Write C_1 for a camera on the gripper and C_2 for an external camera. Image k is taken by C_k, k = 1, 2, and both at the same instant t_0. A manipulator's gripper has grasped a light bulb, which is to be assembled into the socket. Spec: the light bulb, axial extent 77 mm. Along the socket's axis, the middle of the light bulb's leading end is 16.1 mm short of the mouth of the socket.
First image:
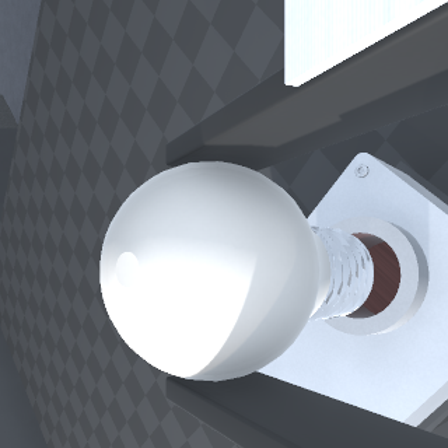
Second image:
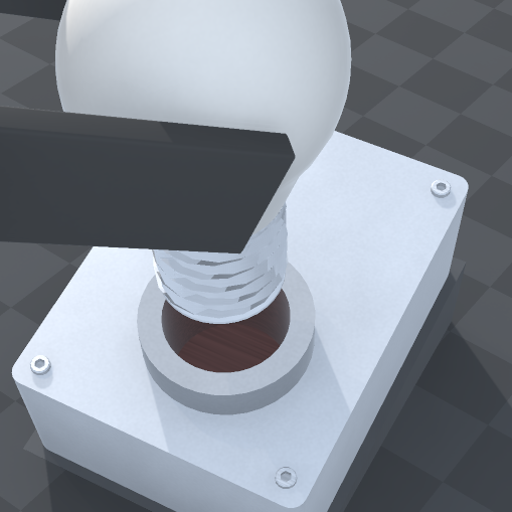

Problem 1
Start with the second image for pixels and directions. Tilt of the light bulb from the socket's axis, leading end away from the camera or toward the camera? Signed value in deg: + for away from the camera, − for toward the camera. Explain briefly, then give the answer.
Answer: If it were straight, the light bulb would be seen about 33° from end-on
It's seen about 36° from end-on
Its tail end leans 36 - 33 = 3° away from the camera, so its leading end points toward the camera
Final answer: -3

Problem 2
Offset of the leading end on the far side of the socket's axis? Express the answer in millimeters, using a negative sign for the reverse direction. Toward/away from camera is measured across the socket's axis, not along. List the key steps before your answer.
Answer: The second image: leading end at [221, 272], socket at [225, 315]
The first image: leading end at [333, 273], socket at [357, 275]
Let g be the gap along the axis, d the offset away from the second image's camera, and s the offset to the right in the second image
s ≈ 0.0 mm
In the second image it looks 8.6 mm out along the axis: 0.52 g + 0.86 d = 8.6
In the first image it looks 0.3 mm across the axis (down is positive): 1.0 d - 0.06 s = 0.3
Solving: g = 16.0 mm, d = 0.3 mm
Final answer: 0.3
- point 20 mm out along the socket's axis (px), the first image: [326, 271]
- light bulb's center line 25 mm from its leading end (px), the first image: [285, 272]
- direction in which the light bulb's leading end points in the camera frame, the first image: [0.67, 0.01, 0.74]
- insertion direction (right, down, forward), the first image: [0.66, 0.06, 0.75]
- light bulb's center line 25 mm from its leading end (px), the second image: [214, 189]
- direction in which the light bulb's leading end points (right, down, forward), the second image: [0.08, 0.50, 0.86]
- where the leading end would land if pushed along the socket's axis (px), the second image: [225, 314]
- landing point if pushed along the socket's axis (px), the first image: [357, 276]
